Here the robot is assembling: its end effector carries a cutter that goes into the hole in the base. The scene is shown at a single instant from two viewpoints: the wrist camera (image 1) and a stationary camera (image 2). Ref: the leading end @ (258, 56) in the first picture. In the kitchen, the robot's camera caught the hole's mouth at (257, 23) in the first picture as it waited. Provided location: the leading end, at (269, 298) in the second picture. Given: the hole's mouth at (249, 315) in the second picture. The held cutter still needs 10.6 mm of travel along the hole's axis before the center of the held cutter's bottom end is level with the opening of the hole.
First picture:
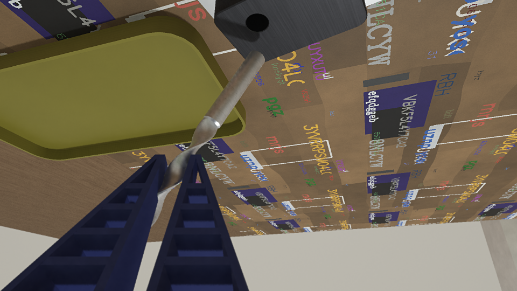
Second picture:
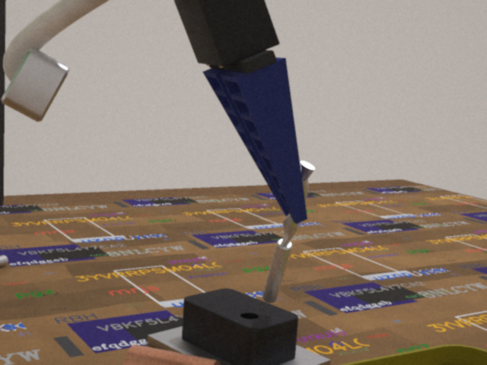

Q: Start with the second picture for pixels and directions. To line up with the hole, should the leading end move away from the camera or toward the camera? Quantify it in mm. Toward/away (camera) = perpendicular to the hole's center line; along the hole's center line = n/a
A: Toward, 3.8 mm

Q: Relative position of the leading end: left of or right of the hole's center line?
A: Right

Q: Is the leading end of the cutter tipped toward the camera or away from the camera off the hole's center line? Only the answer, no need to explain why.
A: Away

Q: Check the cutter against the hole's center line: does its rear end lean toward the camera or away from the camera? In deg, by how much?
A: Toward, 27°

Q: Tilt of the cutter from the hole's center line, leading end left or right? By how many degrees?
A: Left, 8°

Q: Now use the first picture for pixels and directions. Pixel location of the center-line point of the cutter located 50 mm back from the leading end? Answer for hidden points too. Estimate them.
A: (206, 129)

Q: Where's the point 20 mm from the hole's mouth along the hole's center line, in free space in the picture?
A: (257, 53)

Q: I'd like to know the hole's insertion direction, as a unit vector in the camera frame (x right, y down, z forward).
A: [0.00, -0.89, 0.45]

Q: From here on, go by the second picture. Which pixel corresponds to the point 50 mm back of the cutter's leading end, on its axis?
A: (286, 238)

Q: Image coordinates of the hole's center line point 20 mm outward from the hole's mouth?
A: (251, 284)

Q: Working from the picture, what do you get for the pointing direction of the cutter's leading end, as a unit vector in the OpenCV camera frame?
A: [-0.18, 0.78, 0.60]

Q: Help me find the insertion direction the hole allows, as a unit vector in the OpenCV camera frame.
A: [-0.06, 0.98, 0.17]

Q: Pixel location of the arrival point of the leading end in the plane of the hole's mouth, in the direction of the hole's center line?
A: (267, 315)

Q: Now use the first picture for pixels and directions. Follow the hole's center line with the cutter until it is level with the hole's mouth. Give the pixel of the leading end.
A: (258, 41)
